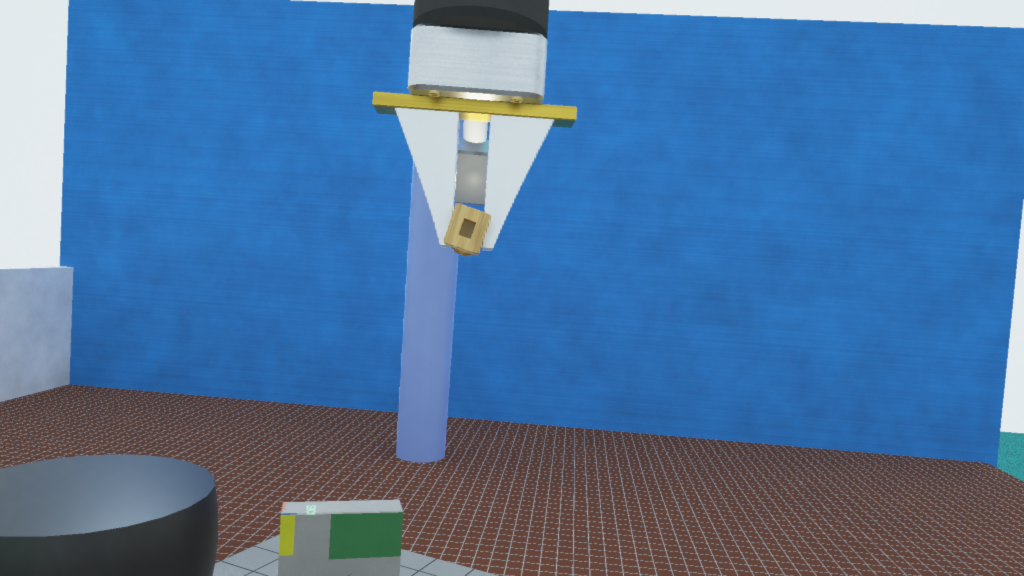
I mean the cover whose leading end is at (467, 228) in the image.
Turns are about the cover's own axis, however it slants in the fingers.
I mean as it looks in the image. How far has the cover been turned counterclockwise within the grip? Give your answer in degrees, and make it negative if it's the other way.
-15
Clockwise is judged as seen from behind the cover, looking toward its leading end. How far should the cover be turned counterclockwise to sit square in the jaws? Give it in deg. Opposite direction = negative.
-15
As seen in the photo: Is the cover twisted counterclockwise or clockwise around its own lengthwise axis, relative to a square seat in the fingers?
clockwise
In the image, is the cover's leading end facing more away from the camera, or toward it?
toward
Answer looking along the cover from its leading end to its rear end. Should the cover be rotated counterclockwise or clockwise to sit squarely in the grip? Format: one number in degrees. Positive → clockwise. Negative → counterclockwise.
-15
